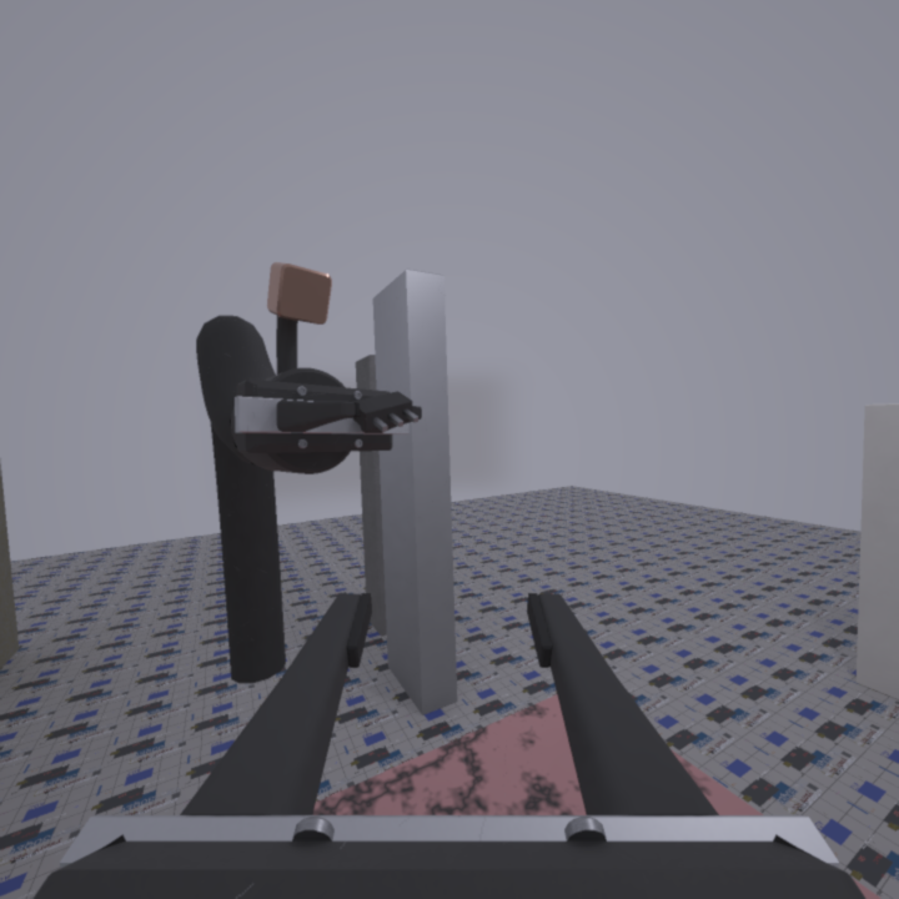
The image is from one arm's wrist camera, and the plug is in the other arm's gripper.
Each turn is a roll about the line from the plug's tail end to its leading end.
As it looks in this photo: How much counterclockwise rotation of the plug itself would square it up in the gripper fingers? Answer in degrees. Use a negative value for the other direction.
-17
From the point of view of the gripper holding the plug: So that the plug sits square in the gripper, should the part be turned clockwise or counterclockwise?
counterclockwise
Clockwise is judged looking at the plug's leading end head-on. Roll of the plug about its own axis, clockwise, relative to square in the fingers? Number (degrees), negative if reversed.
-17
